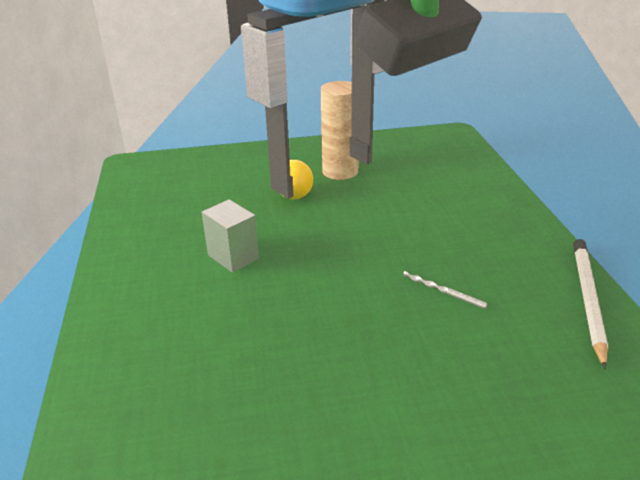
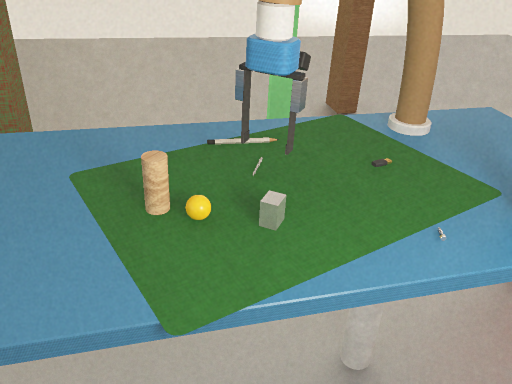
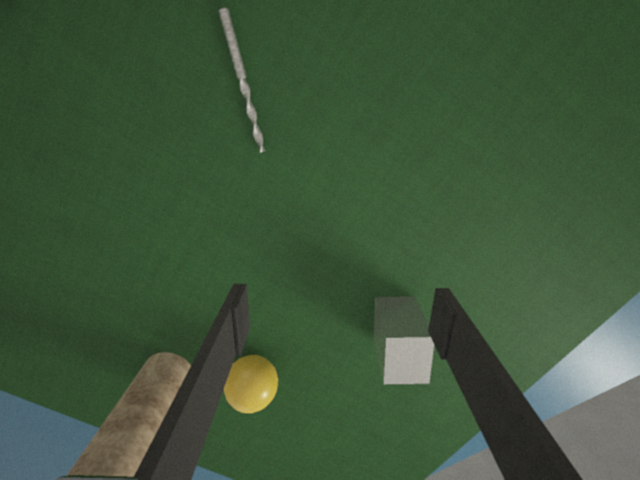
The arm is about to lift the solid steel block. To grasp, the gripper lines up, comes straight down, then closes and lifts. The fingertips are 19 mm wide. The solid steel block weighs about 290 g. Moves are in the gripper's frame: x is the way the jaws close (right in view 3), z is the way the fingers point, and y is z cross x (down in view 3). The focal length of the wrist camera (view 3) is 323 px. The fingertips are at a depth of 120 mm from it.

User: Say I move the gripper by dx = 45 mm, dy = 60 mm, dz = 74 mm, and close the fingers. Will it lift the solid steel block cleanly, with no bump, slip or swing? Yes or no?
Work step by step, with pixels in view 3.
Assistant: Open fingertips: (347, 321) and (451, 323)
Their height above the table: 11 mm
Way in: clear.
The fingers overlap it by 30 mm from their tips.
Width at the pads: 26 mm
Once gripped, the pads press on it head-on.
Weight: about 290 g
Center of mass: (400, 337), 4 mm horizontally from the middle of where it's gripped
The pads can hold that.
Answer: Yes
